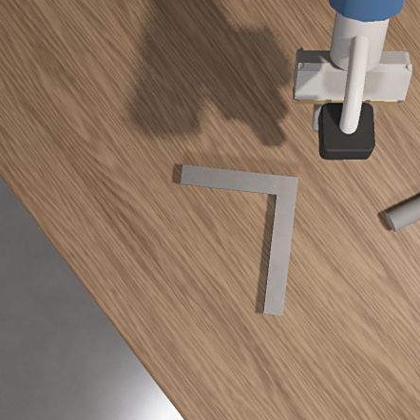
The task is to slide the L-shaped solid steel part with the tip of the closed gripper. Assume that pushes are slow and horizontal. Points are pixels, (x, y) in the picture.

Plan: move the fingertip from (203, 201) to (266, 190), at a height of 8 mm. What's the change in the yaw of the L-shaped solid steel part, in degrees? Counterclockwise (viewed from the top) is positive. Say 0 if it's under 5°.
-17
